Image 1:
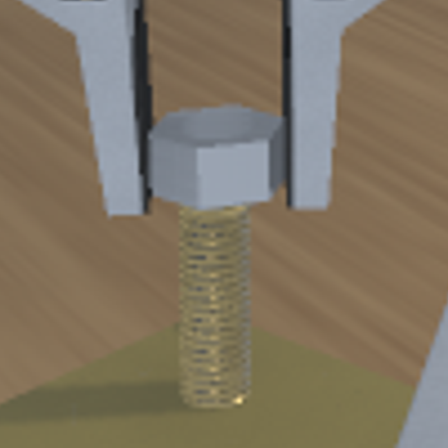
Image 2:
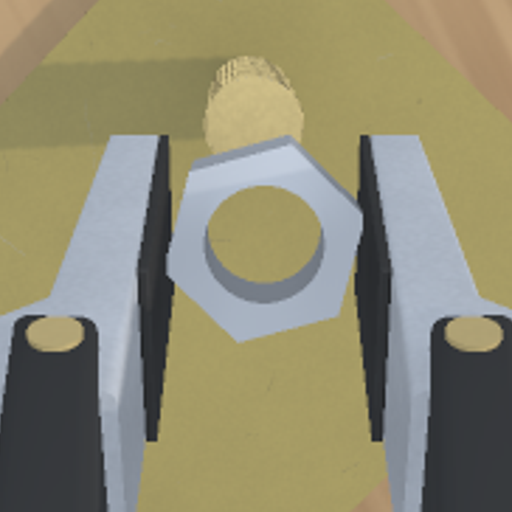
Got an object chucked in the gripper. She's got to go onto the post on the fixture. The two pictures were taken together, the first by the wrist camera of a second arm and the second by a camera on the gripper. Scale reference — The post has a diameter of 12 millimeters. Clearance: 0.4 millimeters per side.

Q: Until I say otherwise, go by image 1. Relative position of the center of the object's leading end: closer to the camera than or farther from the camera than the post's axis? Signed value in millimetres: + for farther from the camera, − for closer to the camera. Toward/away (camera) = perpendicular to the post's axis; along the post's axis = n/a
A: -11
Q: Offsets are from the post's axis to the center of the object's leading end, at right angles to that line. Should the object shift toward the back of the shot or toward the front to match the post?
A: Toward the back
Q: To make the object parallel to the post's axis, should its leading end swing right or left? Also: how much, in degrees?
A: left, 1°
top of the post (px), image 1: (214, 199)
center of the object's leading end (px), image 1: (219, 186)
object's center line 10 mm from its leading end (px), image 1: (217, 127)
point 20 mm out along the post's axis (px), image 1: (213, 86)
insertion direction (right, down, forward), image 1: [-0.07, 0.95, 0.30]
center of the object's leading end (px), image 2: (264, 228)
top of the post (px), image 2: (254, 125)
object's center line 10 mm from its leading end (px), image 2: (264, 244)
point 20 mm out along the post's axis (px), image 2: (257, 147)
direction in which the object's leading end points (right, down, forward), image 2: [0.00, -0.01, 1.00]
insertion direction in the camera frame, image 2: [-0.02, -0.03, 1.00]
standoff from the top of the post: 7 mm
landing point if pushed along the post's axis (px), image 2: (262, 217)
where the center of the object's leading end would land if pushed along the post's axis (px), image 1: (219, 224)
